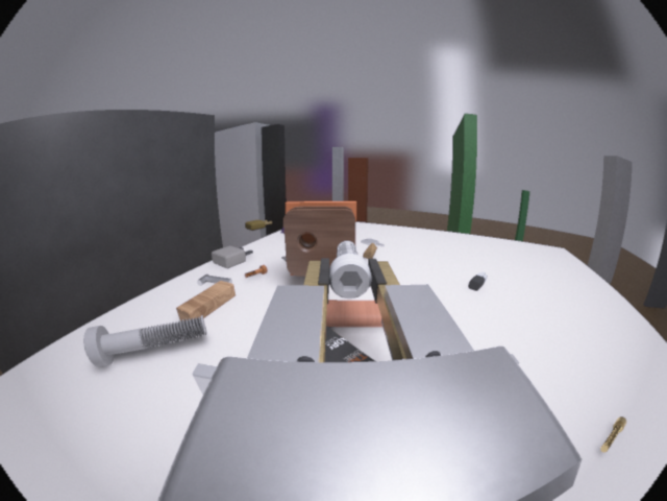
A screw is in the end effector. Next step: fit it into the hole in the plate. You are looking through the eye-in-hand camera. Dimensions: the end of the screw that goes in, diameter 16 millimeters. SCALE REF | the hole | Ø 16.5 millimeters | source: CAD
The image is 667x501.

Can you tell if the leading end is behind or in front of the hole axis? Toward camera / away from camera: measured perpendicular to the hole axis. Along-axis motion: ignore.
in front
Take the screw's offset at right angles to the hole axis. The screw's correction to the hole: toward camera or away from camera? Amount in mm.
Away from camera, 11 mm.
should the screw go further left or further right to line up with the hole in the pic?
further left
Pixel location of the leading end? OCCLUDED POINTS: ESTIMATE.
(346, 250)
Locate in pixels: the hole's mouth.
(307, 242)
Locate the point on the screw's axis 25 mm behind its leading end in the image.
(348, 261)
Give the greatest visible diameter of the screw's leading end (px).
18
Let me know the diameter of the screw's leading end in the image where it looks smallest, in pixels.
17
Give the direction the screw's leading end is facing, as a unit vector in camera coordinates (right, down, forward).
[0.01, -0.32, 0.95]
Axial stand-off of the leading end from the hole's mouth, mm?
Unclear at this size: roughly 32 to 56 mm. A closer look would help.
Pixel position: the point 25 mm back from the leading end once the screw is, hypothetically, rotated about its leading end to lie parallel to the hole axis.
(348, 262)
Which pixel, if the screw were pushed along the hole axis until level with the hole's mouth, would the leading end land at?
(344, 235)
